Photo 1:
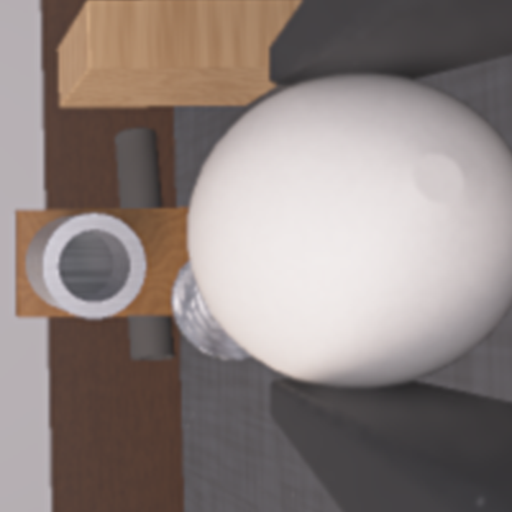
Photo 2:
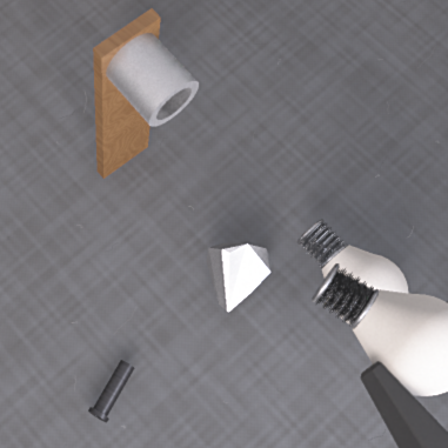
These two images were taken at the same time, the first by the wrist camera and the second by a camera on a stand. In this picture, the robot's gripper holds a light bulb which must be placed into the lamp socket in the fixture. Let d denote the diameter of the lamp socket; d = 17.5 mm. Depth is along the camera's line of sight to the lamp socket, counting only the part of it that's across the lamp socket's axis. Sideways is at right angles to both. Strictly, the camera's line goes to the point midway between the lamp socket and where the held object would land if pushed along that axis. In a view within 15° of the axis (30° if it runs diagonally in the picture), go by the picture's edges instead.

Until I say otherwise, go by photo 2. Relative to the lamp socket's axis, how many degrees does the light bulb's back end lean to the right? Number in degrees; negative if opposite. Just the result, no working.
+15

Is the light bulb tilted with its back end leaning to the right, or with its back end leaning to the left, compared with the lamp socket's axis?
Right

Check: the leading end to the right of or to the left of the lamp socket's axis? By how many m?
Left, 0.0030 m

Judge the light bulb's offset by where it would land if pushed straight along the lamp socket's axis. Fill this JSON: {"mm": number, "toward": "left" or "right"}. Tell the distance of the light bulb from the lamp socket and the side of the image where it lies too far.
{"mm": 3.0, "toward": "left"}

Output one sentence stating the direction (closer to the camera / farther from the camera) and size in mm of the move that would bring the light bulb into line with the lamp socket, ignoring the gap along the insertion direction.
Move it 1.3 mm farther from the camera.

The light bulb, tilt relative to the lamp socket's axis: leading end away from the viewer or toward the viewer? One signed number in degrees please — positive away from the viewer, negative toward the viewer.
-7

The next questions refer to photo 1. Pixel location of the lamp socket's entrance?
(94, 265)

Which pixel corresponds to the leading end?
(225, 305)

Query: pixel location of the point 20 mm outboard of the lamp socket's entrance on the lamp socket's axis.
(115, 268)

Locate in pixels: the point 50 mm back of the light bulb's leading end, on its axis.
(411, 194)

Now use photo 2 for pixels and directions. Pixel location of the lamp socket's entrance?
(174, 104)

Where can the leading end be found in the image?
(323, 281)

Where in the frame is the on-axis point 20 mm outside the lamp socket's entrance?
(207, 141)

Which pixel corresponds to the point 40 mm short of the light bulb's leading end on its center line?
(425, 348)

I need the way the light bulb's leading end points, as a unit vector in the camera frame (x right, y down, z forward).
[-0.80, -0.54, 0.24]

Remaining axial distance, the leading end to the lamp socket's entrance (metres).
0.0865 m

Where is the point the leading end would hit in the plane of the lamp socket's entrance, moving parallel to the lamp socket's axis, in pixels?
(167, 108)

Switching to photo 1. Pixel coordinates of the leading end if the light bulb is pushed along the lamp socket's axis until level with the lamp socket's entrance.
(93, 279)
